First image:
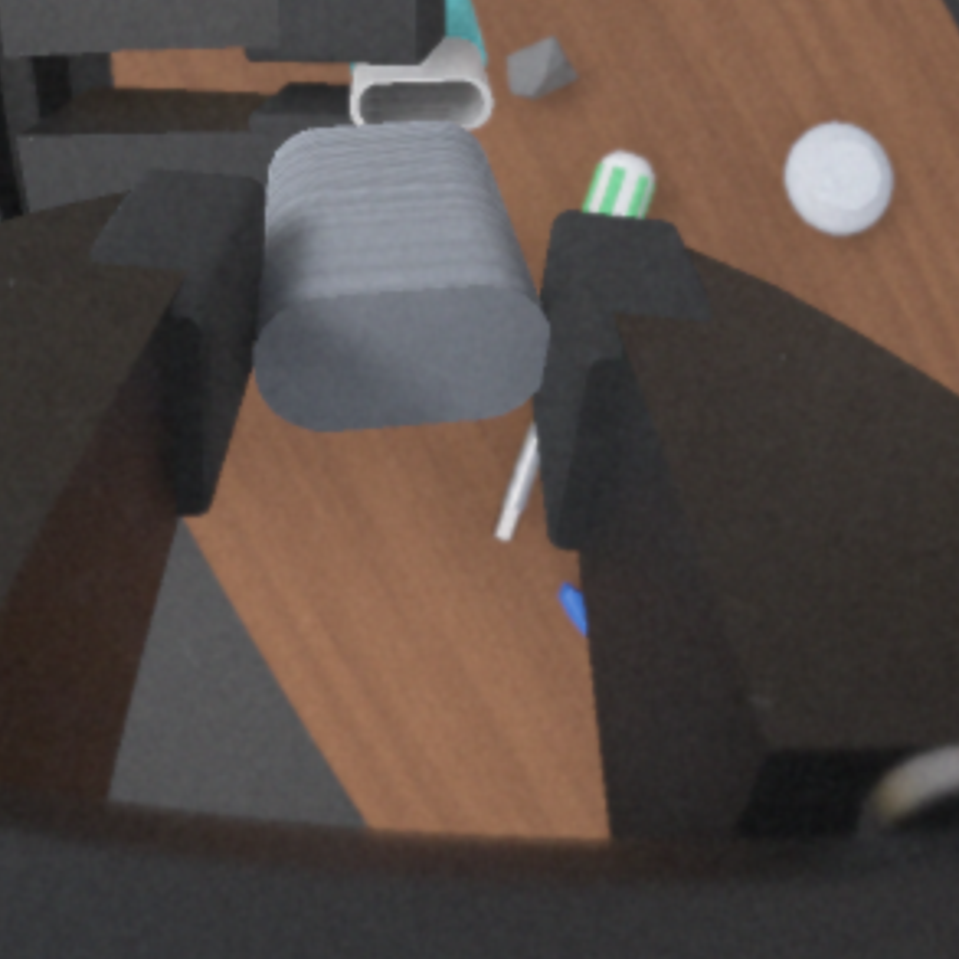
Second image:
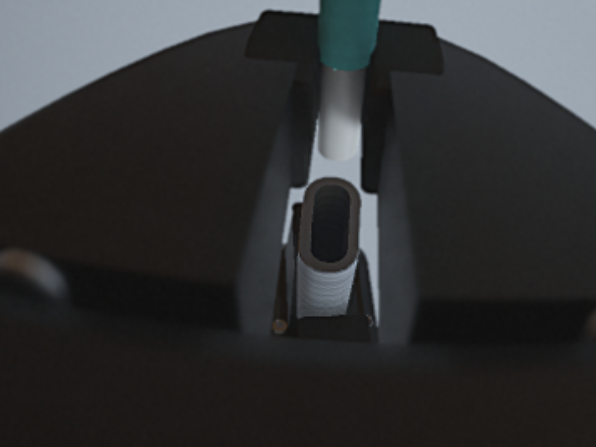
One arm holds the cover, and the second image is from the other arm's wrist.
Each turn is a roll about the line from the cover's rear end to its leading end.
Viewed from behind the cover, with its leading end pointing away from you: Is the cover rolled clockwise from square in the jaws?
no
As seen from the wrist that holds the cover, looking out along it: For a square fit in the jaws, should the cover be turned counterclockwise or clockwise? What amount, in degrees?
8 degrees clockwise
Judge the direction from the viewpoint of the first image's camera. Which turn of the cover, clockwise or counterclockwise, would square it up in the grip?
clockwise
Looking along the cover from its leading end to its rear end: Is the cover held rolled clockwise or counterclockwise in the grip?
clockwise
